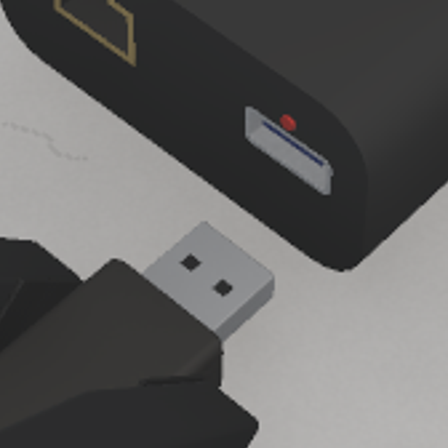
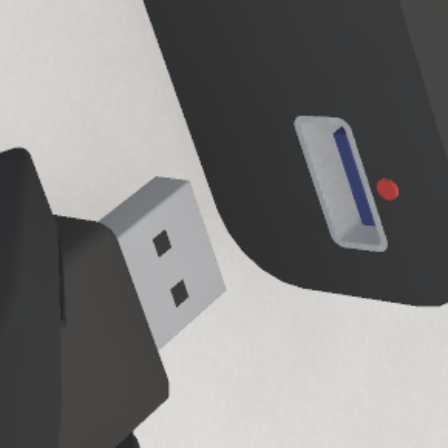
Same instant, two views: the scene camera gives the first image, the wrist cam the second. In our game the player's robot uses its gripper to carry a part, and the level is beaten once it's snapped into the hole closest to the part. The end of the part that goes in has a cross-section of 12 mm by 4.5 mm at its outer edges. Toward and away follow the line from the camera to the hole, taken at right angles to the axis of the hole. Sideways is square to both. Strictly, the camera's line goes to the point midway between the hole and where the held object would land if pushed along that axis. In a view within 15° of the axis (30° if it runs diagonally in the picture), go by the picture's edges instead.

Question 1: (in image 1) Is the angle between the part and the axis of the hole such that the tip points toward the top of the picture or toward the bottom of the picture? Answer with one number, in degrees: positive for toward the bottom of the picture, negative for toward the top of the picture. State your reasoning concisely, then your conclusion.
Tip at (239, 257)
20 mm back along its center line: (120, 362)
If it were straight, that would be at (120, 362)
The difference has a component of 0.0 px toward the top of the picture
At about 8.66 px/mm, that's 0.0 / 8.66 = 0.0 mm
Its tail end leans asin(0.0 / 20) = 0° that way
=> 0
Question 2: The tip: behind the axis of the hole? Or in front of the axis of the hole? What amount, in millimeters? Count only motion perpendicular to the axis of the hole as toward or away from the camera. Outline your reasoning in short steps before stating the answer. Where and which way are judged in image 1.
Image 1: tip at (239, 257), hole at (287, 150)
Image 2: tip at (192, 232), hole at (340, 183)
Let g be the gap along the axis, d the offset away from image 1's camera, and s the offset downward in image 1
s ≈ 5.9 mm
In image 1 it looks 12.6 mm out along the axis: 0.87 g + 0.49 d - 0.01 s = 12.6
In image 2 it looks -5.7 mm across the axis (down is positive): -0.88 d + 0.47 s = -5.7
Solving: g = 9.1 mm, d = 9.6 mm
=> behind, 9.6 mm
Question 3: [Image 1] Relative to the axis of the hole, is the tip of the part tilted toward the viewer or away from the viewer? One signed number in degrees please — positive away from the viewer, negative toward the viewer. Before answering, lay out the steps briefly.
If it were straight, the part would be seen about 63° from end-on
It's seen about 63° from end-on
Its tail end leans 63 - 63 = 0°
=> 0
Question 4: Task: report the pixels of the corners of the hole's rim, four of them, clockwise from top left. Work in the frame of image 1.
(249, 109), (327, 165), (325, 192), (248, 136)
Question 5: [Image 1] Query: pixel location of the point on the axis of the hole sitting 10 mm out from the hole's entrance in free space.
(230, 199)
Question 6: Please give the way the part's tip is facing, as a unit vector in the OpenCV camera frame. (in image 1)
[0.61, -0.47, 0.64]
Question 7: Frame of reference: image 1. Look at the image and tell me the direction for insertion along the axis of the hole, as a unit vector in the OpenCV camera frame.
[0.61, -0.47, 0.64]
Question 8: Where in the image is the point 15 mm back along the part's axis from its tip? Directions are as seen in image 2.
(85, 321)
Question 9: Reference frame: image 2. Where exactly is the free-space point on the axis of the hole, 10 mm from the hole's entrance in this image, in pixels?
(275, 241)
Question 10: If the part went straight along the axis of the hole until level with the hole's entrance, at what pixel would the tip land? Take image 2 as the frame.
(251, 183)
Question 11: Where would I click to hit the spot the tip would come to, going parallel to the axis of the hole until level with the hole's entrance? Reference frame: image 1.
(289, 212)
